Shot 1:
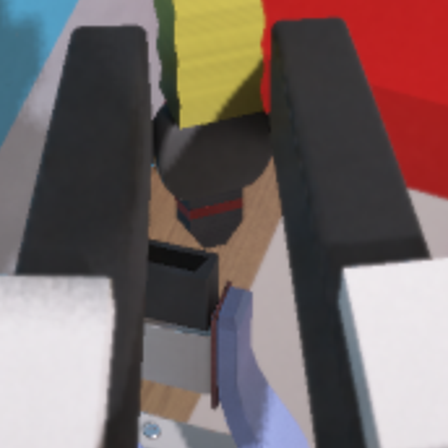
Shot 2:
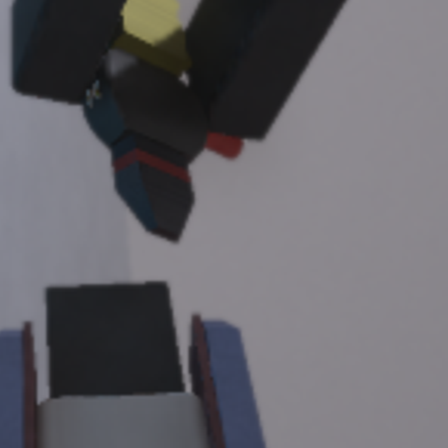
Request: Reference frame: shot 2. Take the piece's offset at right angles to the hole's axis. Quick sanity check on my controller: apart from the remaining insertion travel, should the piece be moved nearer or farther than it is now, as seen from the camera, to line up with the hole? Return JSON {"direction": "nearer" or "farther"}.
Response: {"direction": "farther"}
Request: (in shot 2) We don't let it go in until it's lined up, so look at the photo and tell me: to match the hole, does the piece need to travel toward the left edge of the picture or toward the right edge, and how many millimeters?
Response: Toward the left edge, 8 mm
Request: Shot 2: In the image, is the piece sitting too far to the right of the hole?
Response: Yes
